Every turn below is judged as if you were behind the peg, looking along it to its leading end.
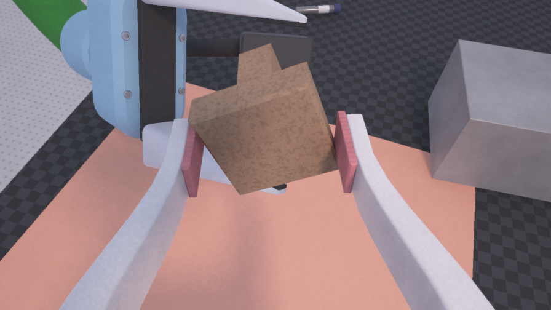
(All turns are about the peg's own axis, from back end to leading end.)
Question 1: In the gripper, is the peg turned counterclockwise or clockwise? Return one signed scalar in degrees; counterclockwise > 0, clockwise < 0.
20
